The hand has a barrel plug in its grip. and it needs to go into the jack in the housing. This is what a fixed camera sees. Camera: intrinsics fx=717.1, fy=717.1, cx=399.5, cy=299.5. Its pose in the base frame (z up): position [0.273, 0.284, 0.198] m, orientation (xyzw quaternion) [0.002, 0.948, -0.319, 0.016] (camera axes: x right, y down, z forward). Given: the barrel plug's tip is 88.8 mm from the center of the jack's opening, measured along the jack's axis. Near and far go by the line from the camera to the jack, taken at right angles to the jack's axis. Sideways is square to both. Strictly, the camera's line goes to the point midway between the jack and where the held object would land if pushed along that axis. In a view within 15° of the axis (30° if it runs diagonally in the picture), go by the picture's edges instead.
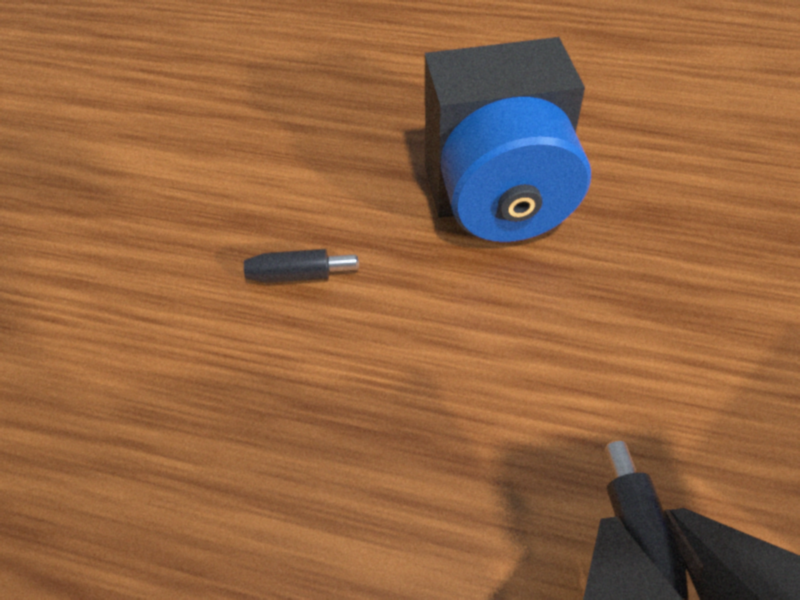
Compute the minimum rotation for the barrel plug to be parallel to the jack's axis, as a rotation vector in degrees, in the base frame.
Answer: [-5, -1, 2]
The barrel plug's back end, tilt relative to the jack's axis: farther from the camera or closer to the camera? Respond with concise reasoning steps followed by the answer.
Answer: If it were straight, the barrel plug would be seen about 68° from end-on
It's seen about 63° from end-on
Its back end leans 68 - 63 = 5° closer to the camera, so its tip points farther from the camera
Answer: closer
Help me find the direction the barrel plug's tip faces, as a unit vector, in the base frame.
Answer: [0.12, -0.99, -0.09]
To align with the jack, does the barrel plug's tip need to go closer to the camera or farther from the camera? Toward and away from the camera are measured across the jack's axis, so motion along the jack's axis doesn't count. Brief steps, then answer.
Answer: Tip at (614, 444), jack at (521, 207)
Gap along the axis ≈ 88.8 mm
Pushed straight in, it lands at (523, 197)
Its miss has a component of 8.6 px closer to the camera
Scale that way ≈ 2.03 px/mm
Offset = 8.6 / 2.03 = 4.2 mm
Answer: farther
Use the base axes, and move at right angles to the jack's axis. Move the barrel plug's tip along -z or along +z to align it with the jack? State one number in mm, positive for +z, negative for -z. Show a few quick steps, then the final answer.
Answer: Move right ≈ -1.6 mm, along [-0.93, -0.15, 0.34]
Move farther from the camera ≈ 4.2 mm, along [-0.33, -0.05, -0.94]
z: -1.6 × 0.34 + 4.2 × -0.94 = -4.5 mm
Answer: -4.5
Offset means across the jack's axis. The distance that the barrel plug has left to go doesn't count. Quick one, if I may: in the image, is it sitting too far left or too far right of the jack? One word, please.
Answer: right
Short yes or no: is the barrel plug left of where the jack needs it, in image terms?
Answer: No
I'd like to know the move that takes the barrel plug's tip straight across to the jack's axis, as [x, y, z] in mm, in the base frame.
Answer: [0.1, 0.0, -4.5]
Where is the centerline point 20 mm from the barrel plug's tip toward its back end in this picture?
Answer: (641, 518)
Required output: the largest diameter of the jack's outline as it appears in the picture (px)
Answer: 18
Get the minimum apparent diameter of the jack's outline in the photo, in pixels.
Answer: 12
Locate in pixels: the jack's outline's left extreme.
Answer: (513, 210)
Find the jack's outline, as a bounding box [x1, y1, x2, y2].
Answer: [513, 200, 530, 213]
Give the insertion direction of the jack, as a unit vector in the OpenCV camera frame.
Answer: [-0.15, -0.78, 0.60]
